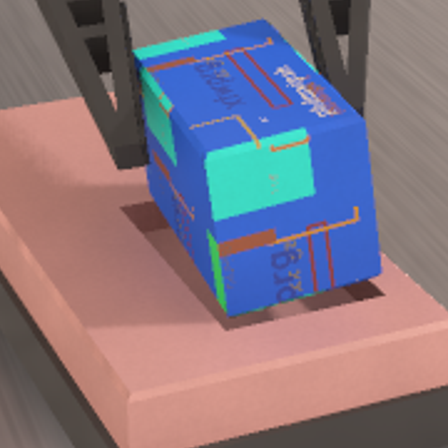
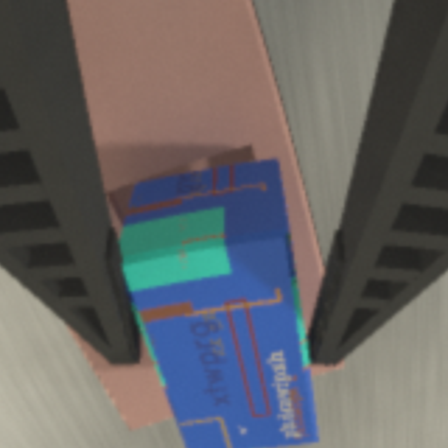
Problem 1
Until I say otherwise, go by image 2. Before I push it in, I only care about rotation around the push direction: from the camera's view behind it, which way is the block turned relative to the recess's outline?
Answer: Clockwise
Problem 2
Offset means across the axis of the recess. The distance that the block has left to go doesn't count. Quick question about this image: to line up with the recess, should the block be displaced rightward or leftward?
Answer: It should be displaced leftward.
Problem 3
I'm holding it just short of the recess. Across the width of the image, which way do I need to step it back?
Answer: To the left.
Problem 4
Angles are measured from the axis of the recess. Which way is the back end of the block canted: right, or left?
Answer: It's canted left.
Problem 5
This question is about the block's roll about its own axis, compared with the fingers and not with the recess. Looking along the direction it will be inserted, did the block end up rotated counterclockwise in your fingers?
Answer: Yes
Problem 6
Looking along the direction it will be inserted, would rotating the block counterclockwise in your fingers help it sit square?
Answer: No
